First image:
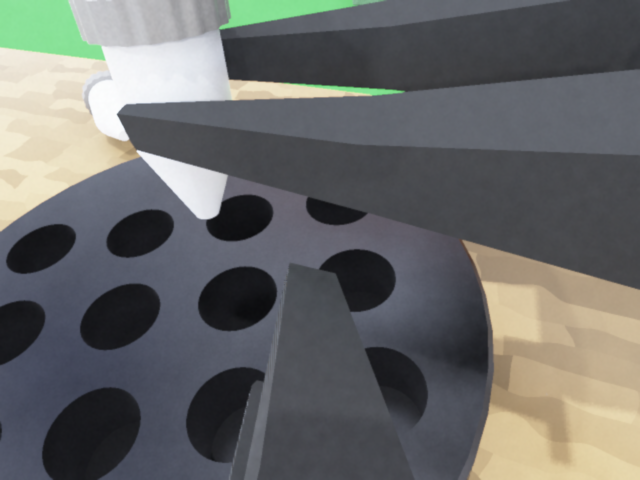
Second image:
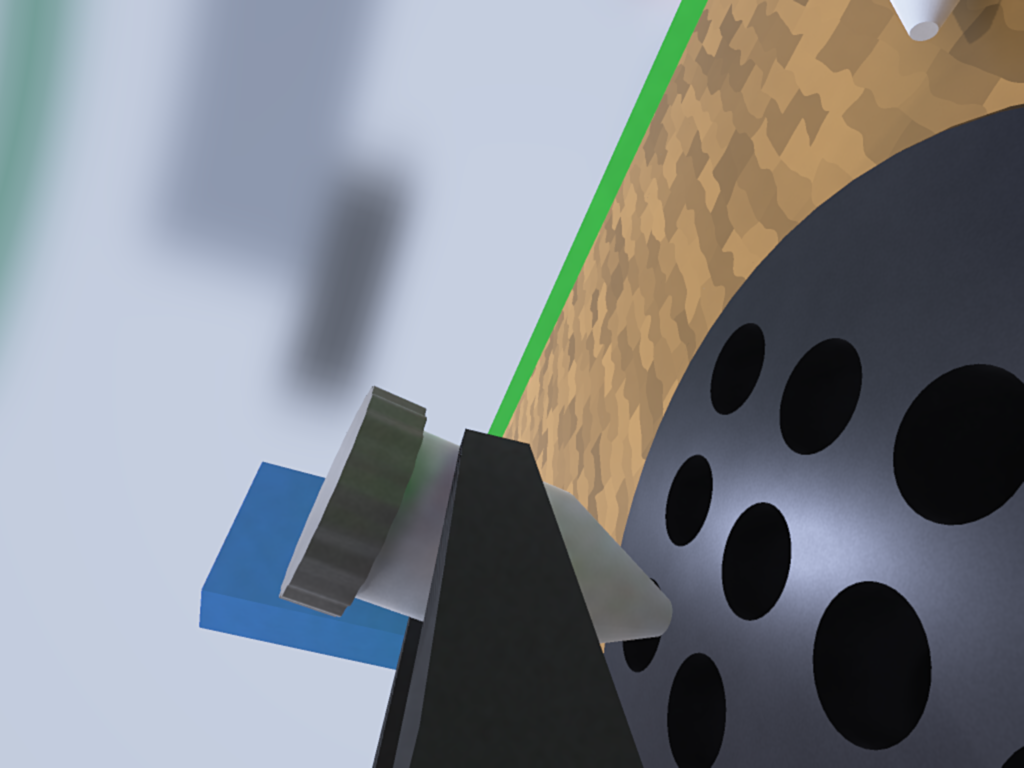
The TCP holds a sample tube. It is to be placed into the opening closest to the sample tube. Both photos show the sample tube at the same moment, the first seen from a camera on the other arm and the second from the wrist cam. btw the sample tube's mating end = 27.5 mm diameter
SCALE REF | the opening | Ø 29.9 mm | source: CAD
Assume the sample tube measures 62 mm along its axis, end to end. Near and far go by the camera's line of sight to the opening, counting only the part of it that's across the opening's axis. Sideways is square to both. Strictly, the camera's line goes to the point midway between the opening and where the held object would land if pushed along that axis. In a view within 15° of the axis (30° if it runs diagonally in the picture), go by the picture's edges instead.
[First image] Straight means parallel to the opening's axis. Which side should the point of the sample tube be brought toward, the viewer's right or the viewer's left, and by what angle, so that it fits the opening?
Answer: The viewer's right, 6°
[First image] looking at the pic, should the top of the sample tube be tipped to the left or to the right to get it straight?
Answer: left
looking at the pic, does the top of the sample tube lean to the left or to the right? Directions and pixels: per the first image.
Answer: right
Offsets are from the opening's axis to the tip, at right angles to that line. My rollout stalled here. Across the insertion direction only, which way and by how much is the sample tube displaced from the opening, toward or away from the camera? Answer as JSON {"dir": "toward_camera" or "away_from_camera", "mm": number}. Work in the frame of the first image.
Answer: {"dir": "toward_camera", "mm": 0.9}
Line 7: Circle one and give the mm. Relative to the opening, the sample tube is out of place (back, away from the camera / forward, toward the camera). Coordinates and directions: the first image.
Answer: Forward, toward the camera, 0.9 mm
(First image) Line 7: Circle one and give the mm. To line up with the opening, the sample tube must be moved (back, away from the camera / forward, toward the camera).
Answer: Back, away from the camera, 0.9 mm
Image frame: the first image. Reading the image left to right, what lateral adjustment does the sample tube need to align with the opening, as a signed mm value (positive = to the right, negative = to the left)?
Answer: -1.0 mm
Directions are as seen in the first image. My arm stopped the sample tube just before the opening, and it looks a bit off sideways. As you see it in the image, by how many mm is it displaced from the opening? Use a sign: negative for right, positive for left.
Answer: -1.0 mm
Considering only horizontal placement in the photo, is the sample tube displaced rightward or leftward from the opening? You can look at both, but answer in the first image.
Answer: It's displaced rightward.
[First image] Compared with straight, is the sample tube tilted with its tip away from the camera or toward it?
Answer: It's tilted with its tip toward the camera.
